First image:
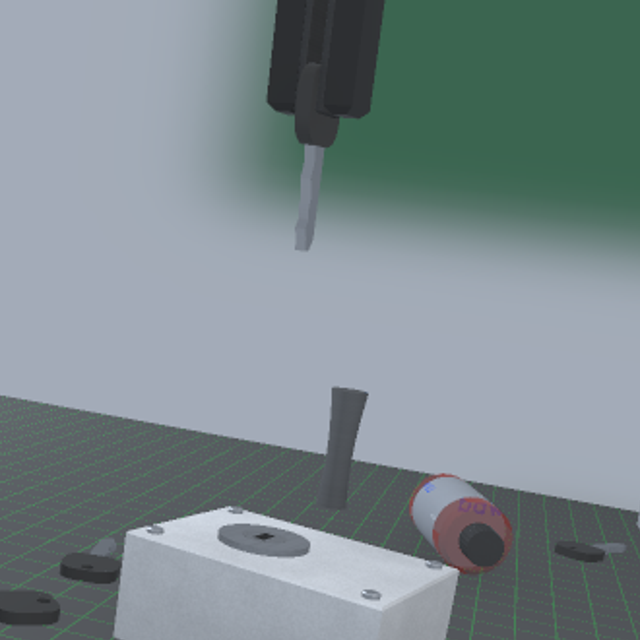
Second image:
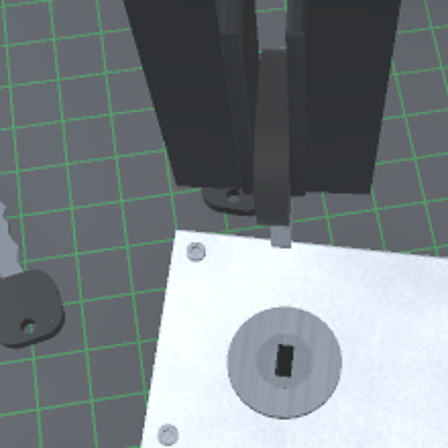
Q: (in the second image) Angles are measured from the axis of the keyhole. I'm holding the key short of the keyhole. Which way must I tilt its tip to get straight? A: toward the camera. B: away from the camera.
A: A

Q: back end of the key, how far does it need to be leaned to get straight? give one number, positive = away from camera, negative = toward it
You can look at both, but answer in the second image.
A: +3°

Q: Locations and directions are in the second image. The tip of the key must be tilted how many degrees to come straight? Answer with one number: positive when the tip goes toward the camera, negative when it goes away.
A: +3°

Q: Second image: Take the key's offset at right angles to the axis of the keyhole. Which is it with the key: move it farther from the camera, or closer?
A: Move it farther from the camera, 4.1 mm.

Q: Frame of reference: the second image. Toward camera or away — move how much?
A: 4.1 mm away from the camera.

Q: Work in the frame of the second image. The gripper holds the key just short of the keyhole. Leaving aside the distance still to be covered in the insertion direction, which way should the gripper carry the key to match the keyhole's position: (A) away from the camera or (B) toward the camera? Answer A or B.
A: A
